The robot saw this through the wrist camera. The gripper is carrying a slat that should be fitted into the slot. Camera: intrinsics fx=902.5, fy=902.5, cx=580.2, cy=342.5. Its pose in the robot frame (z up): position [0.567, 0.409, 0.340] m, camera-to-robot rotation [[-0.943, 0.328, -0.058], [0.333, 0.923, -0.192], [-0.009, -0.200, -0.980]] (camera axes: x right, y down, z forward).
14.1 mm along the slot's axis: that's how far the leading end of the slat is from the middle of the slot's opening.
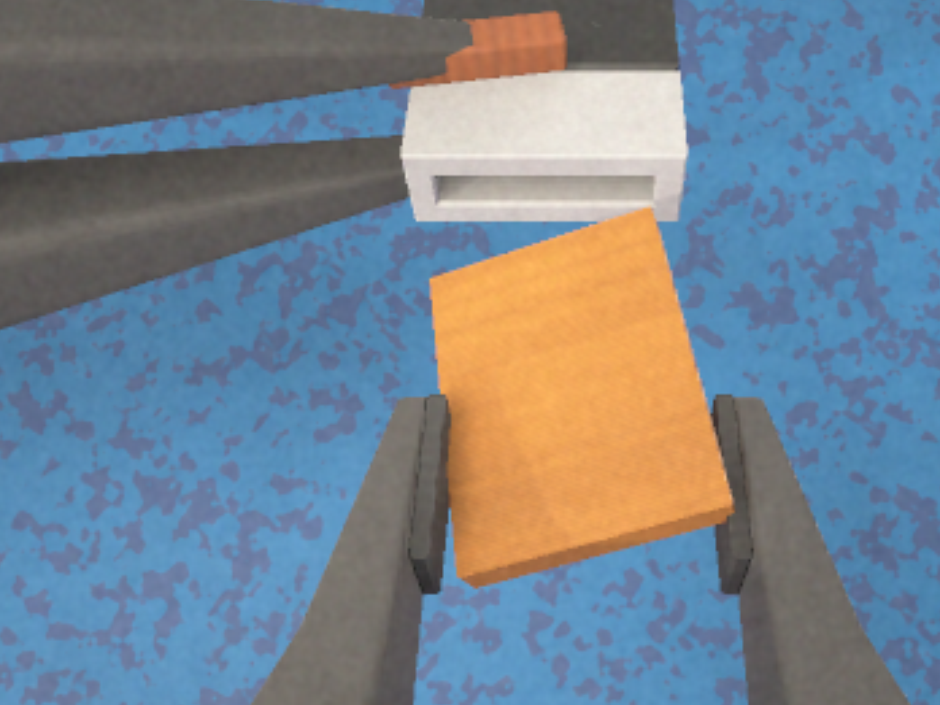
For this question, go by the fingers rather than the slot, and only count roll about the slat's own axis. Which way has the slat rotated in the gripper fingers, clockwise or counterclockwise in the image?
Counterclockwise
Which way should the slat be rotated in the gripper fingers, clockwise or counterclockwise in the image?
Clockwise
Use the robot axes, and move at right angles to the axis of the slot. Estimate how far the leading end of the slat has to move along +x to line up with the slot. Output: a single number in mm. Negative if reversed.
0.6
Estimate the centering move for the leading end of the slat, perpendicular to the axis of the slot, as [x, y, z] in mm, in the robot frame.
[0.6, 1.1, -3.1]
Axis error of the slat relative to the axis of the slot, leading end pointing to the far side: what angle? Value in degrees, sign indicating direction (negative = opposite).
0
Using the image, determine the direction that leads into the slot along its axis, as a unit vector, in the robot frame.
[-0.31, -0.87, -0.38]
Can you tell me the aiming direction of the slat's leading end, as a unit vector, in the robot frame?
[-0.15, -0.92, -0.36]
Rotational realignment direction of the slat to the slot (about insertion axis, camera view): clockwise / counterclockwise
clockwise
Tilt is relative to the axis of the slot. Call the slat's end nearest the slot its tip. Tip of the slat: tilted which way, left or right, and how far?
9° to the left
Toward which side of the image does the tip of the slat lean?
Left
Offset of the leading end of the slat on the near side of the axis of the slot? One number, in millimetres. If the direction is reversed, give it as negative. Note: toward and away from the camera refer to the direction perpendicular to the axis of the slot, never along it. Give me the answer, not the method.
3.4
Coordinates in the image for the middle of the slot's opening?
(545, 191)
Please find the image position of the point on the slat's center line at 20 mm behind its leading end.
(567, 382)
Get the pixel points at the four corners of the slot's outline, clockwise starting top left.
(434, 177), (655, 177), (652, 204), (439, 204)
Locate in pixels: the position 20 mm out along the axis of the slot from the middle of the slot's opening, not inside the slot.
(542, 304)
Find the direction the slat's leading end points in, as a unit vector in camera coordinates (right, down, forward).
[-0.16, -0.83, 0.54]
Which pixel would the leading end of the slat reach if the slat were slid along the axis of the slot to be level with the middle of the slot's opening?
(546, 174)
